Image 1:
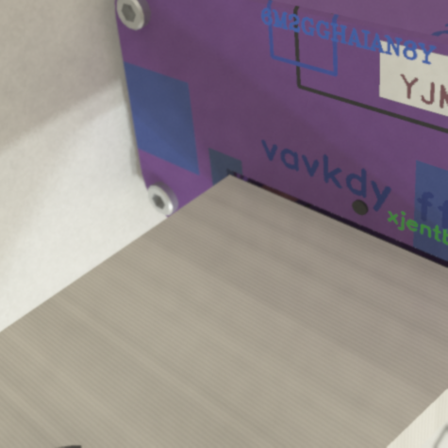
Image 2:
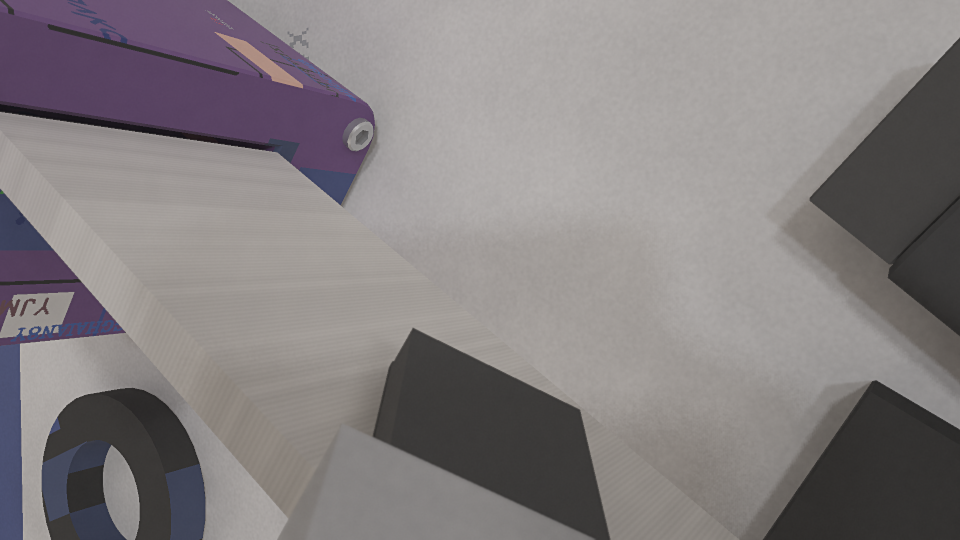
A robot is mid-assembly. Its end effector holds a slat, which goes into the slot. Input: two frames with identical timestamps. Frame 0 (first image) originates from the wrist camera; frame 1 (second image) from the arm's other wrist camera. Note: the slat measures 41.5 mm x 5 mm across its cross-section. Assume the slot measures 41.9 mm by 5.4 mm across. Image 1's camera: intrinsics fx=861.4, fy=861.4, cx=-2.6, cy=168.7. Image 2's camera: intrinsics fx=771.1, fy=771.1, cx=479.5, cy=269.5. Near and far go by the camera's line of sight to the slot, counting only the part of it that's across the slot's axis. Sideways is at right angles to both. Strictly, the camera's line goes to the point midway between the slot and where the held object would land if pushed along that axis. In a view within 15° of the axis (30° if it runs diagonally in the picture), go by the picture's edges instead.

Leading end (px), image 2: (148, 151)
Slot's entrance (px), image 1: (361, 246)
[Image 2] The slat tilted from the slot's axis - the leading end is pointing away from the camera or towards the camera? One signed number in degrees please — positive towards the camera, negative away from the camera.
0.1
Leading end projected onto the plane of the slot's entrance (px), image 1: (361, 244)
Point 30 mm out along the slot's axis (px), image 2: (292, 285)
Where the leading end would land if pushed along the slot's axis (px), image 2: (147, 150)
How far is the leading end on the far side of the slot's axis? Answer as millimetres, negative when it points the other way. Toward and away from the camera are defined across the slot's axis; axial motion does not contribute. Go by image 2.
0.1
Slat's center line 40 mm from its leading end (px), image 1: (125, 433)
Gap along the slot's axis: 0.2 mm
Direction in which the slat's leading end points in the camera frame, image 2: [-0.71, -0.57, 0.41]
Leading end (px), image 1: (360, 245)
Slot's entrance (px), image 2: (148, 148)
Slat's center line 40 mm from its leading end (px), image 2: (351, 341)
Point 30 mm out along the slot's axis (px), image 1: (193, 381)
